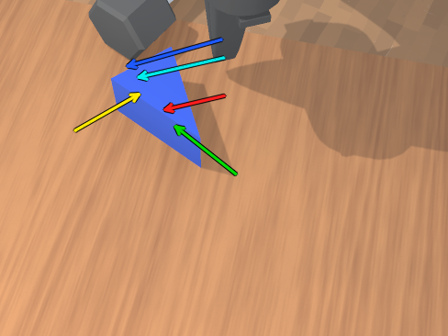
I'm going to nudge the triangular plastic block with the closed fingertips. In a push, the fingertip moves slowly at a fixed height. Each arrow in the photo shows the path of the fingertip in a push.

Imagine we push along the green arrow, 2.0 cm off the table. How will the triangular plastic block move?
It slides, and turns clockwise by about 30° (seen from above).
